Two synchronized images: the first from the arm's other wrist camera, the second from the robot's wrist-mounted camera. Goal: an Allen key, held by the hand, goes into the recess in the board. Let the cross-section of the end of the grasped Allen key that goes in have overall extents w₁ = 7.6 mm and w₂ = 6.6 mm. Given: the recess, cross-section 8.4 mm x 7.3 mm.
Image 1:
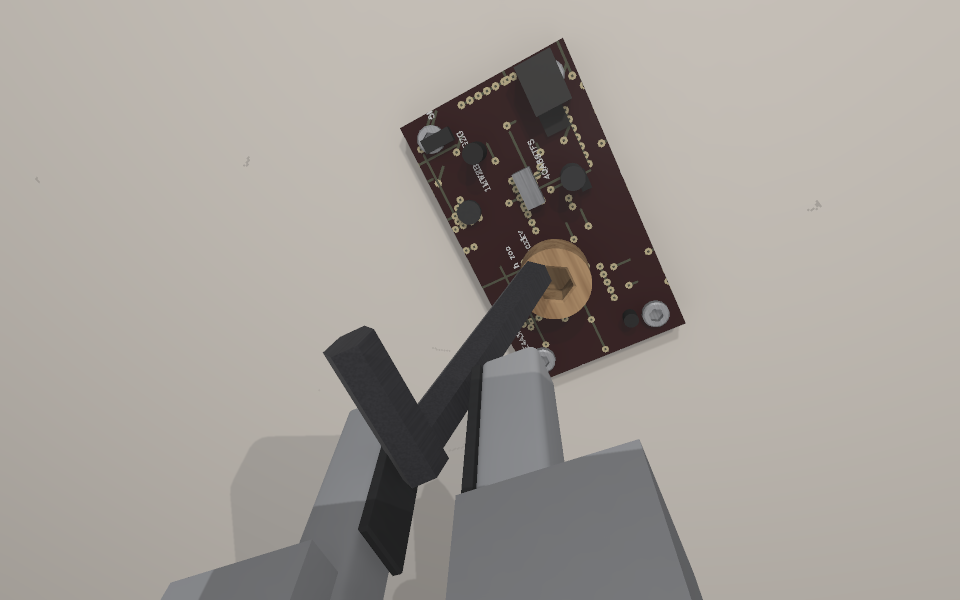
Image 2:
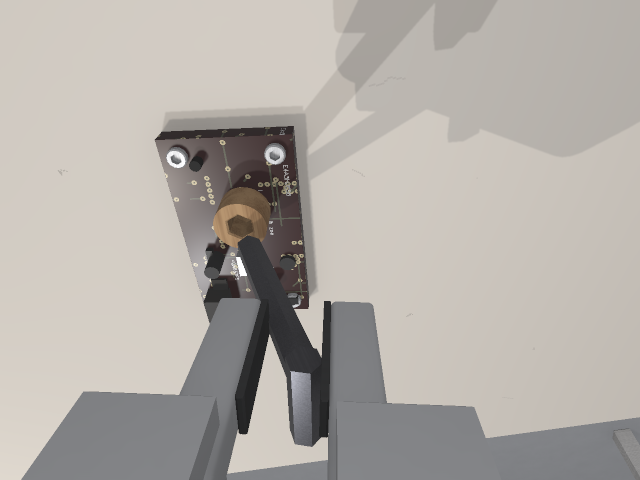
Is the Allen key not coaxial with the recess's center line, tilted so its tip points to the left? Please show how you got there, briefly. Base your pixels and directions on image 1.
Tip at (535, 275)
50 mm back along its center line: (424, 433)
If it were straight, that would be at (526, 375)
The difference has a component of 106.1 px to the left
At about 7.13 px/mm, that's 106.1 / 7.13 = 14.9 mm
Its tail end leans asin(14.9 / 50) = 17° that way, so its tip points to the right
So: no

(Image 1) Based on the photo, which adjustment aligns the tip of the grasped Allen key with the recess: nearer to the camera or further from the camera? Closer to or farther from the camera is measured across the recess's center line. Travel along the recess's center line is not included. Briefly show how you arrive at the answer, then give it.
Image 1: tip at (535, 275), recess at (554, 284)
Image 2: tip at (248, 245), recess at (240, 227)
Let g be the gap along the axis, d the offset away from image 1's camera, and s the offset to the right in image 1
s ≈ -4.2 mm
In image 1 it looks -2.1 mm out along the axis: 0.28 g + 0.96 d + 0.06 s = -2.1
In image 2 it looks 4.5 mm out along the axis: 0.59 g - 0.81 d - 0.05 s = 4.5
Solving: g = 3.3 mm, d = -2.9 mm
So: further

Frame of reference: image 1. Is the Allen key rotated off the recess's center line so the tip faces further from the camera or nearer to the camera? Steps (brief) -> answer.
Tip at (535, 275)
50 mm back along its center line: (424, 433)
If it were straight, that would be at (526, 375)
The difference has a component of 75.5 px further from the camera
At about 6.43 px/mm, that's 75.5 / 6.43 = 11.7 mm
Its tail end leans asin(11.7 / 50) = 14° that way, so its tip points nearer to the camera
So: nearer

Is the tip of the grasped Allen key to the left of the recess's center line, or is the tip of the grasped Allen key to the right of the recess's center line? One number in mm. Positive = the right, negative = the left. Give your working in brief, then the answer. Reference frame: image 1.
Tip at (535, 275), recess at (554, 284)
Gap along the axis ≈ 3.4 mm
Pushed straight in, it lands at (535, 271)
Its miss has a component of 19.2 px to the left
Scale that way ≈ 4.57 px/mm
Offset = 19.2 / 4.57 = 4.2 mm
So: -4.2
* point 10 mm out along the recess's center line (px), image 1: (555, 298)
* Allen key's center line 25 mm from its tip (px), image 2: (269, 292)
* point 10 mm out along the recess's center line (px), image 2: (233, 246)
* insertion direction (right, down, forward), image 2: [0.02, -0.60, 0.80]
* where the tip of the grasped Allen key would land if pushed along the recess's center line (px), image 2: (250, 238)
